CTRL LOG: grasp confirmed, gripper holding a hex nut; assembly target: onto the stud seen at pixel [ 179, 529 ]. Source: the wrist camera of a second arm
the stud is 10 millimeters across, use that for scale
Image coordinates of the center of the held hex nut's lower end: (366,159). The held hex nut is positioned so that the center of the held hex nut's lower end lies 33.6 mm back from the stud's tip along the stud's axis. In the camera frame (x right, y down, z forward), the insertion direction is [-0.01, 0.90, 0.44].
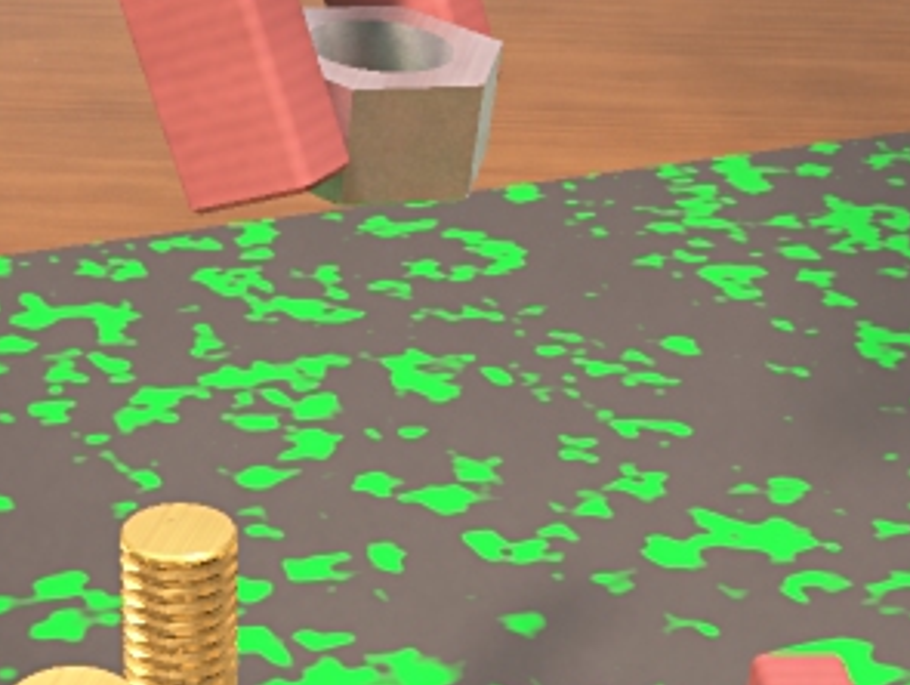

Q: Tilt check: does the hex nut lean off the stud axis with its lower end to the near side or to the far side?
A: far side

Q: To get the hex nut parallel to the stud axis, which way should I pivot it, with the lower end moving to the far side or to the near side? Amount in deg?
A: near side, 6°

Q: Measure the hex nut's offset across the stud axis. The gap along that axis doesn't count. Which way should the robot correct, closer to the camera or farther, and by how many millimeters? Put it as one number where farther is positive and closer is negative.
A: +6 mm

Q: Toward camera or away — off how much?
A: 6 mm toward the camera.

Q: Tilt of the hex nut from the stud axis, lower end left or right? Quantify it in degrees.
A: left, 4°

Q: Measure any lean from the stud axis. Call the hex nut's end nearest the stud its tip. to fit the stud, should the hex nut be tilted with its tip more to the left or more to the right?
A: right

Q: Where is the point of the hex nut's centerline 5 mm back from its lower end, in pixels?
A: (374,93)

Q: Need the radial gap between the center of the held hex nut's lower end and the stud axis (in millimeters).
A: 15 mm
